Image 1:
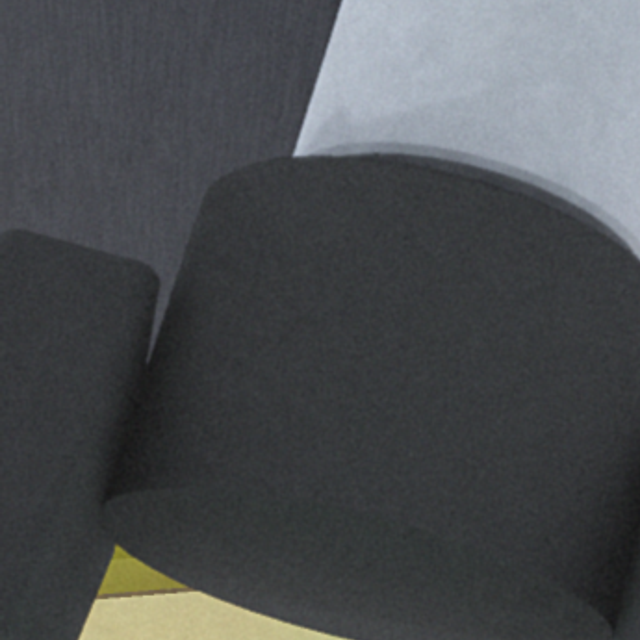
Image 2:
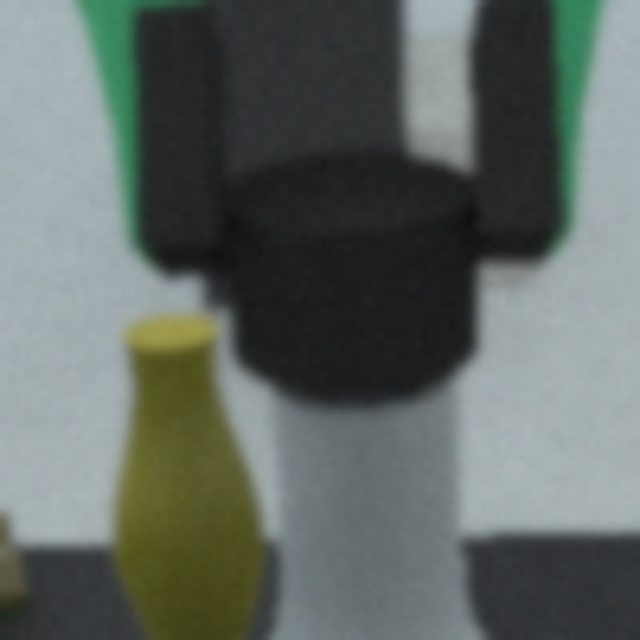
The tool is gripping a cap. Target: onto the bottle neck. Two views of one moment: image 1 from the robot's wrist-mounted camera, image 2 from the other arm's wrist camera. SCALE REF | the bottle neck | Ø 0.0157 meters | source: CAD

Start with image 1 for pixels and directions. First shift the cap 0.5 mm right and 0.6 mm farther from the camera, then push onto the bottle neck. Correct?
Yes. It's already straight, so go ahead.
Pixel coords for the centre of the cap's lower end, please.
[447, 272]
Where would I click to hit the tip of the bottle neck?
[469, 241]
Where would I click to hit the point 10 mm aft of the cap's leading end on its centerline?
[384, 496]
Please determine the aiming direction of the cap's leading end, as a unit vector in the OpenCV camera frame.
[0.18, -0.91, 0.37]
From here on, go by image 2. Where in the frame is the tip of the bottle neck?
[363, 371]
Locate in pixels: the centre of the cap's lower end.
[356, 348]
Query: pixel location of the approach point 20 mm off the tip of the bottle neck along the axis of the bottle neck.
[354, 137]
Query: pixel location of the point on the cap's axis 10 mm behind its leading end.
[351, 233]
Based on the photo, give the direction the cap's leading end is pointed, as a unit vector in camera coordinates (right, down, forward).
[0.01, 0.85, 0.53]
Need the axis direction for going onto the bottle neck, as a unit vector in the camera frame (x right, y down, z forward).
[0.01, 0.85, 0.53]
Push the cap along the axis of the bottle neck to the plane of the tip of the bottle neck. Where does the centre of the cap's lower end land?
[357, 369]
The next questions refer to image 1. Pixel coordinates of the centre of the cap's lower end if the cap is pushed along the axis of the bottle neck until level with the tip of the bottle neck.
[458, 232]
